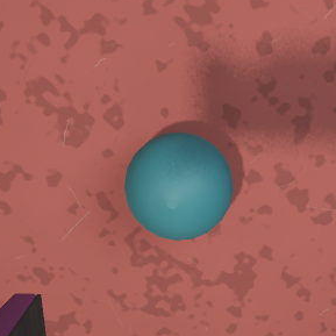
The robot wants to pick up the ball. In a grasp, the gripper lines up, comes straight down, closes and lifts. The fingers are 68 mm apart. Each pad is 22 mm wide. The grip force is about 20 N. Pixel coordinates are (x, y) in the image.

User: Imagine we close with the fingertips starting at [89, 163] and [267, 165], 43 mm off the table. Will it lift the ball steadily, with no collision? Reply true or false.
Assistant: false
